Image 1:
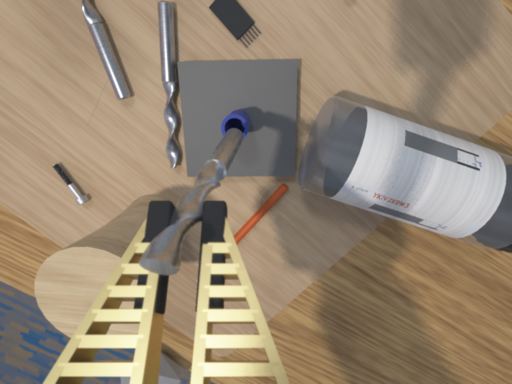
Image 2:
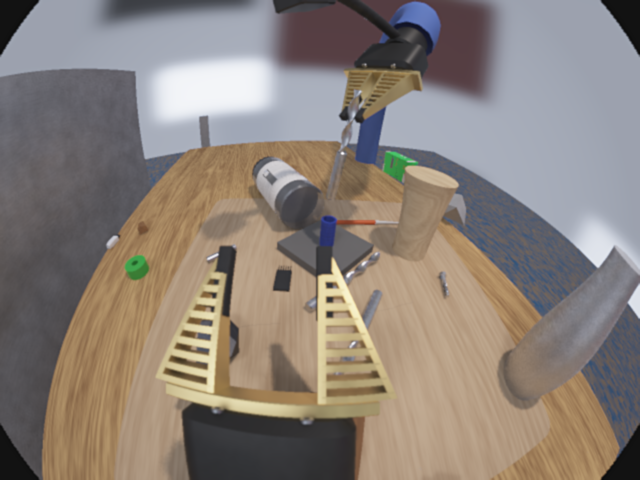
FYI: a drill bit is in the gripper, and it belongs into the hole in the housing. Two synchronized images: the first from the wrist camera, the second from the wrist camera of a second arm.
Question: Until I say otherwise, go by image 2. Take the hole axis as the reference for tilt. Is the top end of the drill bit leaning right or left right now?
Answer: Right
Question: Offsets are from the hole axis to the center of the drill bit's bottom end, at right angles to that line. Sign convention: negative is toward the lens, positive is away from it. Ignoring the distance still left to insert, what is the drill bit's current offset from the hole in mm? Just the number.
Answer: 2.4
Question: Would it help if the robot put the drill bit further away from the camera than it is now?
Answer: No
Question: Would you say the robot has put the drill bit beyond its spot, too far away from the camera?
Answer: Yes
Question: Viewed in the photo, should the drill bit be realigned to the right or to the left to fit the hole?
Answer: Right
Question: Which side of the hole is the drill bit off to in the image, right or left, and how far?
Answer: Left, 1.1 mm
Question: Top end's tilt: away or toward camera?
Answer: away
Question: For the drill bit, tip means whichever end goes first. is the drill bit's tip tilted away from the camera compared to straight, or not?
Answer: no
